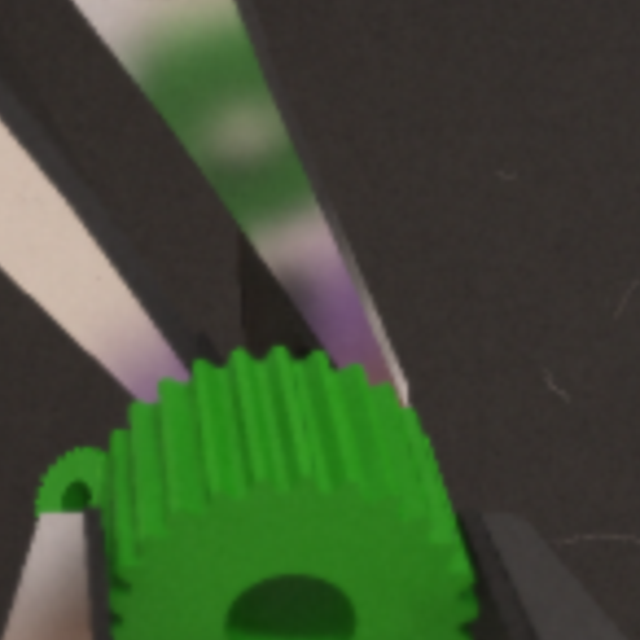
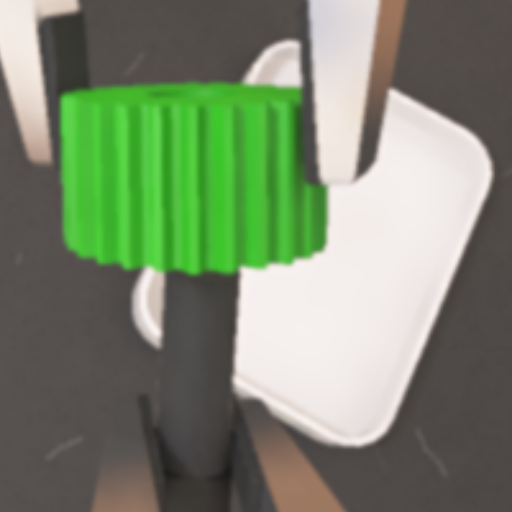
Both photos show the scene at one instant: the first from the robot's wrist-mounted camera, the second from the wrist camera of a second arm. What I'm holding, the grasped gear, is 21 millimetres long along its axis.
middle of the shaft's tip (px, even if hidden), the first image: (314, 562)
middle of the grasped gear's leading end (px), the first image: (265, 485)
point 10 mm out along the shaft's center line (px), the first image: (320, 622)
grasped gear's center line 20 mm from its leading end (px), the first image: (288, 615)
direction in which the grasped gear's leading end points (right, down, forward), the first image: [0.01, -0.42, 0.91]
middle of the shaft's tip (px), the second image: (202, 269)
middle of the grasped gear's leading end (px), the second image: (193, 239)
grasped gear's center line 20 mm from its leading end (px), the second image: (192, 102)
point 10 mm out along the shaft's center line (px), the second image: (206, 211)
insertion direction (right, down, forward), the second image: [-0.03, 0.99, 0.16]
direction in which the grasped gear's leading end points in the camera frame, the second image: [0.03, 0.99, 0.12]
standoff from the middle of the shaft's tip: 11.0 mm
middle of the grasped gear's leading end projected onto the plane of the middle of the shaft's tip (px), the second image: (189, 311)
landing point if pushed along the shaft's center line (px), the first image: (261, 424)

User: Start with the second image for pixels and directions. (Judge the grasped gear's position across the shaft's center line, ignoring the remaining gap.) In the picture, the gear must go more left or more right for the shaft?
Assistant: More right

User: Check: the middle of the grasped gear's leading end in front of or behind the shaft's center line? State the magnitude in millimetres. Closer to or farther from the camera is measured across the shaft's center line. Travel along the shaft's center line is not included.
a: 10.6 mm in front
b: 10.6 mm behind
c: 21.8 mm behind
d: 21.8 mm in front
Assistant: d

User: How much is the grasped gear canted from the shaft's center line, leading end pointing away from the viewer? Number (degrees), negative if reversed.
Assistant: -2

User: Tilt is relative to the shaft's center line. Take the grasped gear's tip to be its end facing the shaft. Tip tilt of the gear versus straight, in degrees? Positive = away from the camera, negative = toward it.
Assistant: -2°

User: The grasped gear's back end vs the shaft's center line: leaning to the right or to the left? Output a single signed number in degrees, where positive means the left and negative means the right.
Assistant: 4

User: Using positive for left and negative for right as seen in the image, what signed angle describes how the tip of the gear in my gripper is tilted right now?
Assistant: -4°

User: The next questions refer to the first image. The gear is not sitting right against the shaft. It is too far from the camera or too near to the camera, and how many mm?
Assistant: Too near to the camera, by 21.3 mm.

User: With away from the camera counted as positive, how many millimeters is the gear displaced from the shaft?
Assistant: -21.3 mm
